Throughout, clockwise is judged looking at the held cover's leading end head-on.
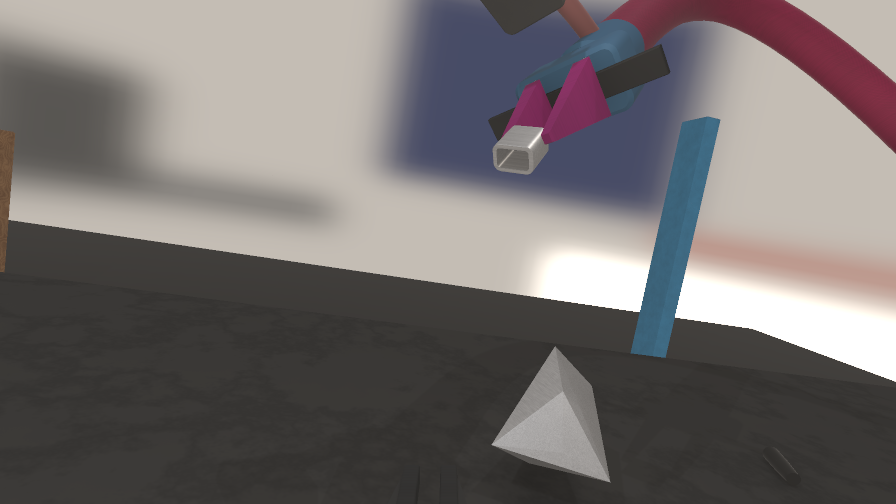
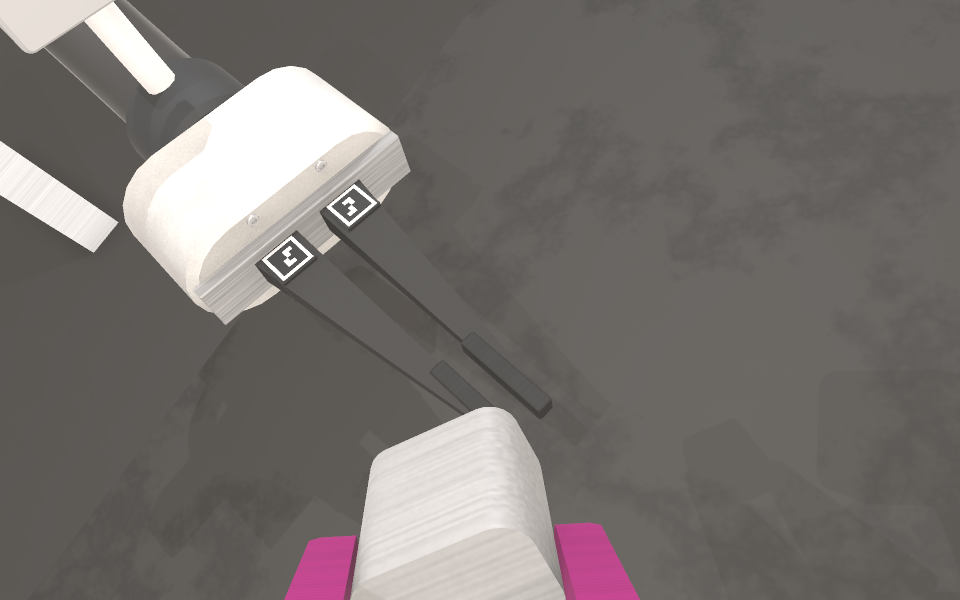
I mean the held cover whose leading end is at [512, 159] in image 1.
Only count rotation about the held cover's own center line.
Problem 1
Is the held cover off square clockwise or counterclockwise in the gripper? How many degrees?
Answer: 25.3° clockwise
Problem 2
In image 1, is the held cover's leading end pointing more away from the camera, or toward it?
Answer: toward
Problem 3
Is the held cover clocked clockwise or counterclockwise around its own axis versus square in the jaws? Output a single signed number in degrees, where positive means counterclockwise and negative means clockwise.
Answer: -25.3
